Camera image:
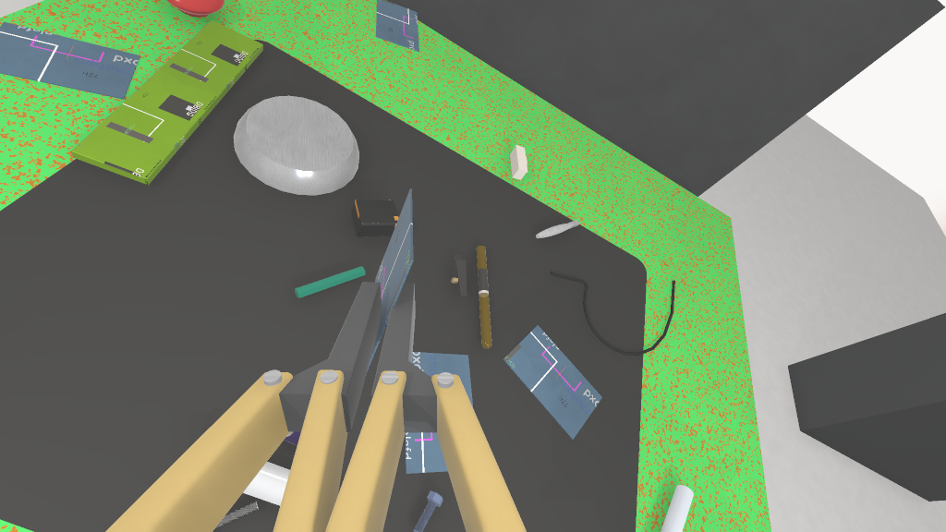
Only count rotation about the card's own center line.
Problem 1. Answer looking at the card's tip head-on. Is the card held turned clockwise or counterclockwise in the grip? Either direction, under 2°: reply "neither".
counterclockwise
